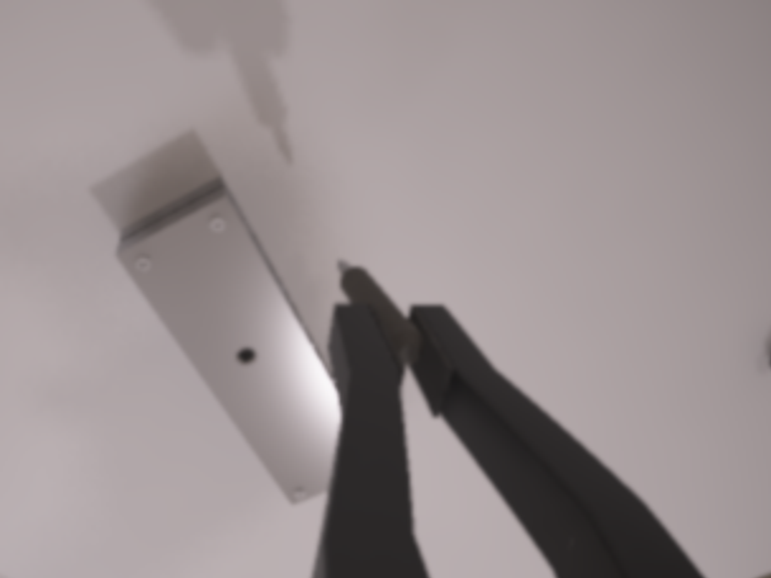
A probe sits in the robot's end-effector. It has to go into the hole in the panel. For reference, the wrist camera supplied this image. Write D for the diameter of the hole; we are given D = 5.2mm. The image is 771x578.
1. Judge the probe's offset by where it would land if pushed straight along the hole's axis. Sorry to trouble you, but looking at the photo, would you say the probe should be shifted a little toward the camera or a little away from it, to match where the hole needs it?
away

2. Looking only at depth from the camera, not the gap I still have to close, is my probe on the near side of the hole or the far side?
It's on the near side.

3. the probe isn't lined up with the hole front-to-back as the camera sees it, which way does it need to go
back, away from the camera

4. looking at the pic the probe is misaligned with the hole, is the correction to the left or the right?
to the left

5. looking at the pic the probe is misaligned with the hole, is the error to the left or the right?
to the right

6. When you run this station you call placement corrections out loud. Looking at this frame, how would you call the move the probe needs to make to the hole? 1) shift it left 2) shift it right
1

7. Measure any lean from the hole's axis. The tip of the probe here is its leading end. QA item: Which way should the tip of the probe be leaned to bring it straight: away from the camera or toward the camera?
The tip should be leaned 6° toward the camera.

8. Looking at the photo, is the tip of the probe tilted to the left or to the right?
To the left.

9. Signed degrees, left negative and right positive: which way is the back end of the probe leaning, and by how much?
+4°
